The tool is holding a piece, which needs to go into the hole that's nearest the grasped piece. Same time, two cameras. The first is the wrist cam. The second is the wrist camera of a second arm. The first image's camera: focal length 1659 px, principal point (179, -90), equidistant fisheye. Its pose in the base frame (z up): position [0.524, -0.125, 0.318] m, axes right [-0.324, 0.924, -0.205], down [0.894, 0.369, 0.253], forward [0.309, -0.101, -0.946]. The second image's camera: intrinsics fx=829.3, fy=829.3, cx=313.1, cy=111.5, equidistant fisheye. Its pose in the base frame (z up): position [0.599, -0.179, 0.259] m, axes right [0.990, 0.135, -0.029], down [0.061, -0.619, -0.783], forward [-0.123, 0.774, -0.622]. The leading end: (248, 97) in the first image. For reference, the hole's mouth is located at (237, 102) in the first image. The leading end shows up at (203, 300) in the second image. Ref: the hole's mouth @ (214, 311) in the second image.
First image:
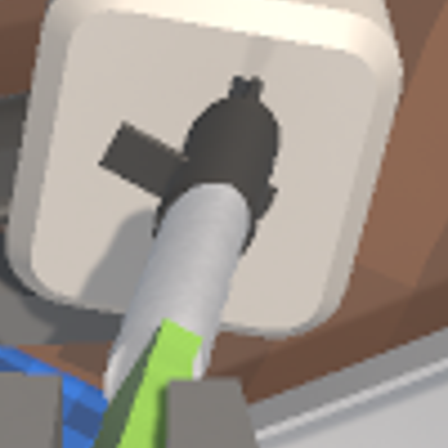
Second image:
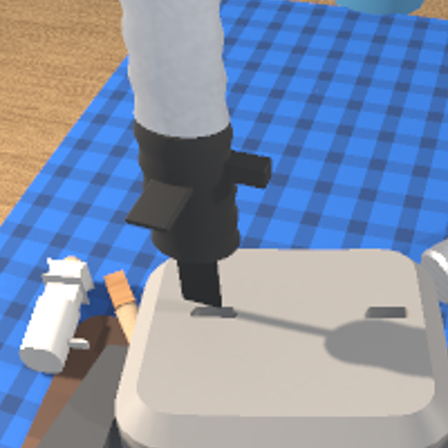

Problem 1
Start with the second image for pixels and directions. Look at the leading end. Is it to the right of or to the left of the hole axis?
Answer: Left

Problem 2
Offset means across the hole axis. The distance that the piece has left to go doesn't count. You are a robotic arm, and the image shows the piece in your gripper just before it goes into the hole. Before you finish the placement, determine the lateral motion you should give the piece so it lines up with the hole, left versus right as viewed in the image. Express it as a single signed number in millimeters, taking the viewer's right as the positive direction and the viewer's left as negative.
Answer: +1 mm

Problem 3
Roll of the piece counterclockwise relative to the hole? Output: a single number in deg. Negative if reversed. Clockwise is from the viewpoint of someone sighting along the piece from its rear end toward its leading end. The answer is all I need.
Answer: -16

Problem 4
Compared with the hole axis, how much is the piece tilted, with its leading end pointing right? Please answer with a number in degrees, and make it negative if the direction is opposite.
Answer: 1

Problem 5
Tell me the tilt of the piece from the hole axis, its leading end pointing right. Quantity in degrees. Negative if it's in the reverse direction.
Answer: 1

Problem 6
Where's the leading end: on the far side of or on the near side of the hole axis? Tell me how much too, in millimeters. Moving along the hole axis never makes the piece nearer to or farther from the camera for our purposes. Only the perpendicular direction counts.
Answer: Far side, 1 mm

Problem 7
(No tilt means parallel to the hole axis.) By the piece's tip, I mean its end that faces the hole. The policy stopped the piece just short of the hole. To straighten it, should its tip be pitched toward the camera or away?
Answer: Its tip should be pitched toward the camera.
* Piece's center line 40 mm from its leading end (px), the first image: (160, 352)
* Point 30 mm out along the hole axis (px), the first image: (248, 291)
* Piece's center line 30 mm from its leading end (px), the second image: (174, 57)
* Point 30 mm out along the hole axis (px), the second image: (193, 45)
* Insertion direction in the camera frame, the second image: [0.00, 0.90, 0.45]
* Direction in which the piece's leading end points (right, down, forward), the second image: [0.00, 0.81, 0.59]
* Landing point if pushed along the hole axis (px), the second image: (204, 307)
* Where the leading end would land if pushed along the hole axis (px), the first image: (247, 92)

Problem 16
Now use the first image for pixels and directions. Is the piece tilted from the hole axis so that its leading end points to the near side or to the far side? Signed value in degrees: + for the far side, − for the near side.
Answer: 2
